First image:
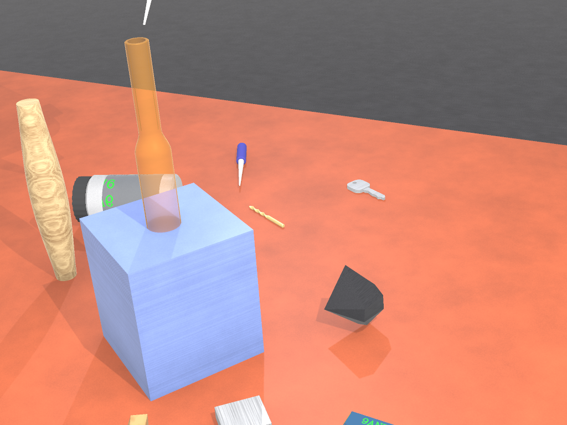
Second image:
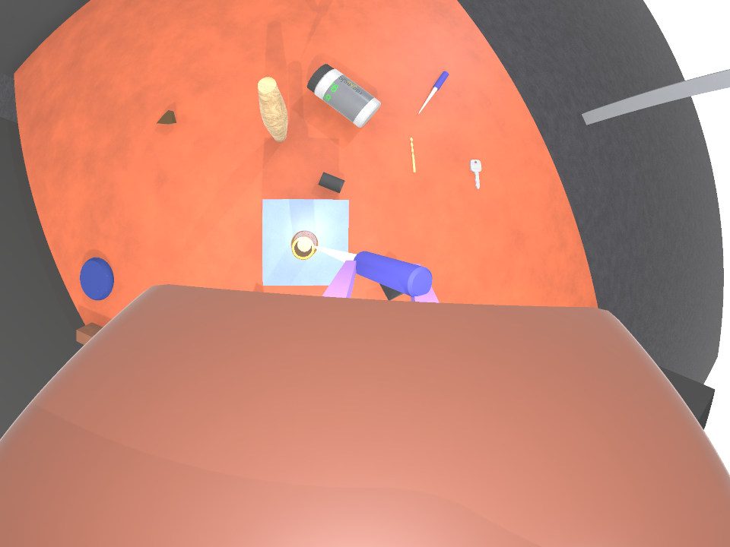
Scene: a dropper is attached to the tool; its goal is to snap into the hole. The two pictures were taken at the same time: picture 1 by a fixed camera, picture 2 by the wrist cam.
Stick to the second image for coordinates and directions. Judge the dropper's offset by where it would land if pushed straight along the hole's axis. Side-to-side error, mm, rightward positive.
6.4 mm
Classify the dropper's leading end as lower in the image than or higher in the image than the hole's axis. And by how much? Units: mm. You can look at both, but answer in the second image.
Higher, 1.0 mm
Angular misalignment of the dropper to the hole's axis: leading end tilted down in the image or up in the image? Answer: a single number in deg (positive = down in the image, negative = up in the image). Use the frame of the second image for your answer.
-4.9
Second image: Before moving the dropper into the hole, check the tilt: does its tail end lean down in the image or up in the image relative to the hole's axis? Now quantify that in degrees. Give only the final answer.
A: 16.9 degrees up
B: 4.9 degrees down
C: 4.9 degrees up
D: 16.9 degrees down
B
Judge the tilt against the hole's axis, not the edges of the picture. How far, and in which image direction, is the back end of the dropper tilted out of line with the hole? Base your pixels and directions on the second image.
19.4° to the right
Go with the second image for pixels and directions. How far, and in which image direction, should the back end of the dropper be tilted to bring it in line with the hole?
19.4° to the left
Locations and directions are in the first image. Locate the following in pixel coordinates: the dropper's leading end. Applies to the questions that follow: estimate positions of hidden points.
(144, 24)
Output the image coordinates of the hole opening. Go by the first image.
(136, 40)
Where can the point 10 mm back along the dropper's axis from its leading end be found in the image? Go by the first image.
(147, 7)
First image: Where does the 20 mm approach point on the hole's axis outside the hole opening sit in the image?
(131, 5)
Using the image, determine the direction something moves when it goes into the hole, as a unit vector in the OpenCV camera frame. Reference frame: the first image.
[0.06, 0.88, 0.48]
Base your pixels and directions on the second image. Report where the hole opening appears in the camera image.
(303, 248)
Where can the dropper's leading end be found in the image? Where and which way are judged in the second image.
(314, 246)
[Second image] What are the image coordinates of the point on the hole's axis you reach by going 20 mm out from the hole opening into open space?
(302, 249)
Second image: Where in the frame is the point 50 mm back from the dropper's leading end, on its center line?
(356, 261)
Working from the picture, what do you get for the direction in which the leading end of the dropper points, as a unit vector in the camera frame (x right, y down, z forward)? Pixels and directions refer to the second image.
[-0.50, -0.20, 0.84]
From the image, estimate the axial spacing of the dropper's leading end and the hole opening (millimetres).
7.8 mm
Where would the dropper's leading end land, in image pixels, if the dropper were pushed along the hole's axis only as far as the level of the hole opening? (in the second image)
(314, 246)
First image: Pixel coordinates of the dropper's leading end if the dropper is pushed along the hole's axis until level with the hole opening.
(146, 38)
